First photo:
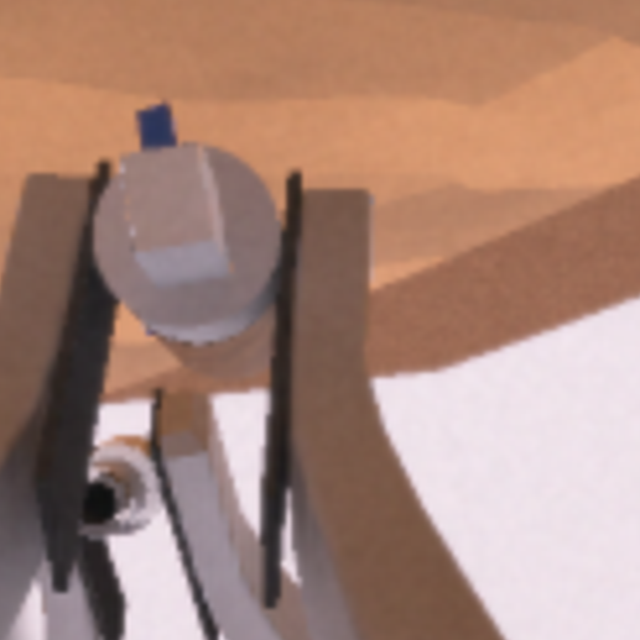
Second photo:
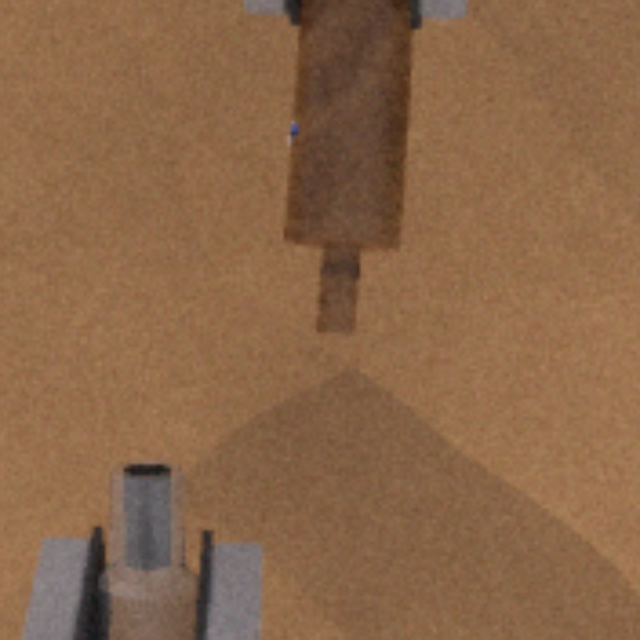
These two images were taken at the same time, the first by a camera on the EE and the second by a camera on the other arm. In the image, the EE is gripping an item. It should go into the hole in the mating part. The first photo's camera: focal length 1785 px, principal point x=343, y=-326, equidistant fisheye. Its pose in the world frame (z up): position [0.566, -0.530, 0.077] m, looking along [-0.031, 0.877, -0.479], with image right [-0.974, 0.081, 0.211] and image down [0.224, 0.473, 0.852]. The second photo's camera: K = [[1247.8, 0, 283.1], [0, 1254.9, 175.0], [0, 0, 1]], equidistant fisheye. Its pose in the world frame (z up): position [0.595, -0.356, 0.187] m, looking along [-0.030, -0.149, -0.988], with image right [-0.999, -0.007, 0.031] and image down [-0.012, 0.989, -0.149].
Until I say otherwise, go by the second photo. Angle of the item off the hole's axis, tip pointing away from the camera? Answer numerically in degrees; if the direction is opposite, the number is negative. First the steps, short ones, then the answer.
If it were straight, the item would be seen about 82° from end-on
It's seen about 90° from end-on
Its back end leans 90 - 82 = 8° farther from the camera, so its tip points closer to the camera
So: -8

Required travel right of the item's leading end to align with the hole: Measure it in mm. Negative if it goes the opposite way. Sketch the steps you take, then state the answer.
Tip at x=335, y=333, hole at x=147, y=469
Gap along the axis ≈ 11.6 mm
Pushed straight in, it lands at x=333, y=435
Its miss has a component of 185.7 px right
Scale that way ≈ 9.51 px/mm
Offset = 185.7 / 9.51 = 19.5 mm
So: -19.5

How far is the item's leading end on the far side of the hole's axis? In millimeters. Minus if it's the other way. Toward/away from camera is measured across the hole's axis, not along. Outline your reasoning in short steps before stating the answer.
The second photo: tip at x=335, y=333, hole at x=147, y=469
The first photo: tip at x=235, y=322, hole at x=95, y=503
Let g be the gap along the axis, d the offset away from the second photo's camera, and s the offset to the right in the second photo
s ≈ 19.5 mm
In the second photo it looks 14.8 mm out along the axis: 0.97 g + 0.25 d - 0.02 s = 14.8
In the first photo it looks -6.4 mm across the axis (down is positive): -0.91 d + 0.41 s = -6.4
Solving: g = 11.6 mm, d = 15.8 mm
So: +15.8
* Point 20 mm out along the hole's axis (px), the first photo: x=56, y=530
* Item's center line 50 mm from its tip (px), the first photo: x=187, y=236
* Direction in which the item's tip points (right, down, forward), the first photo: [0.01, 0.46, 0.89]
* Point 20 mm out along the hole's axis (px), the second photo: x=147, y=268
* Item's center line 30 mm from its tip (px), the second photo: x=354, y=65
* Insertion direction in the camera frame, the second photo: [-0.01, 1.00, 0.02]
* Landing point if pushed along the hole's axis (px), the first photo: x=247, y=318

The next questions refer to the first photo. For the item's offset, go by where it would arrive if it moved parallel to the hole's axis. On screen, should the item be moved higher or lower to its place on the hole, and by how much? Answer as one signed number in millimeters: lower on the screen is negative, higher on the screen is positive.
-19.7 mm

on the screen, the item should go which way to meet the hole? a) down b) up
a
